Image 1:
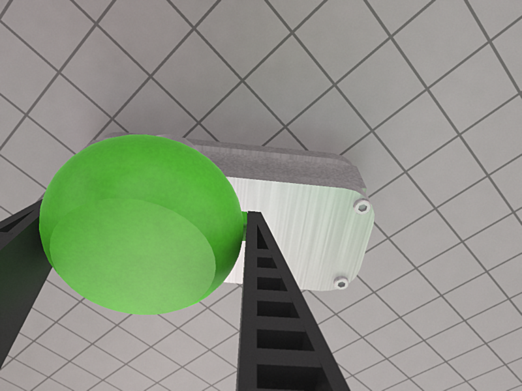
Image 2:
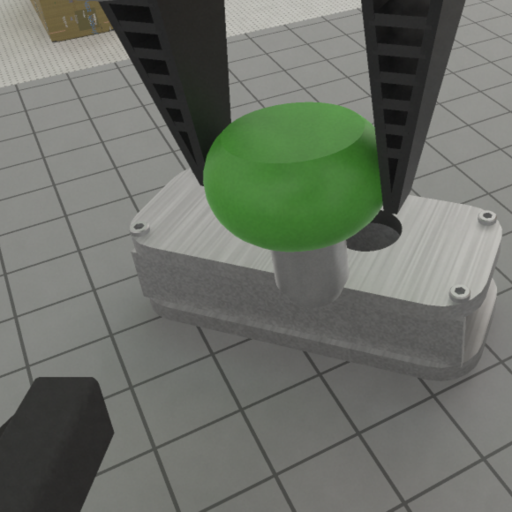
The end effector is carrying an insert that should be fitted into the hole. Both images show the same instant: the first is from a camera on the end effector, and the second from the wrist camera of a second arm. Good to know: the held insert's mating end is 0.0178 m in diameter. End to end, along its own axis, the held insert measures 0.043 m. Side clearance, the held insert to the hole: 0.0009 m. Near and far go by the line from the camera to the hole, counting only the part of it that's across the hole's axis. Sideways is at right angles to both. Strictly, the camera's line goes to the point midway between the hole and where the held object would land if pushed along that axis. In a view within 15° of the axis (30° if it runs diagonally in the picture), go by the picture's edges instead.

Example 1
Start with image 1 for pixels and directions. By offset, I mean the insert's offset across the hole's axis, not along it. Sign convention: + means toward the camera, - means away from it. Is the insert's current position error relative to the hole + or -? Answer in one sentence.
The error is +.

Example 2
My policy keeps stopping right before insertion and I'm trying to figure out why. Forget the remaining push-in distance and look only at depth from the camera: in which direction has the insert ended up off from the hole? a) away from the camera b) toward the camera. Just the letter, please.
b

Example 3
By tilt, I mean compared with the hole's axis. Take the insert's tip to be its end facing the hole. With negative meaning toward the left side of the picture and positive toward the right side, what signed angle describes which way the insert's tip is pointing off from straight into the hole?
-5°

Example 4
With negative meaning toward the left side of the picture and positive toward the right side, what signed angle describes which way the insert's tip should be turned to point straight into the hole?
+5°

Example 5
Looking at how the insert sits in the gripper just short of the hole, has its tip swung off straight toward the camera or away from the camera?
Its tip has swung 3° toward the camera.

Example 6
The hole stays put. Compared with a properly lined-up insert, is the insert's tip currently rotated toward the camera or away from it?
The tip is rotated 3° toward the camera.
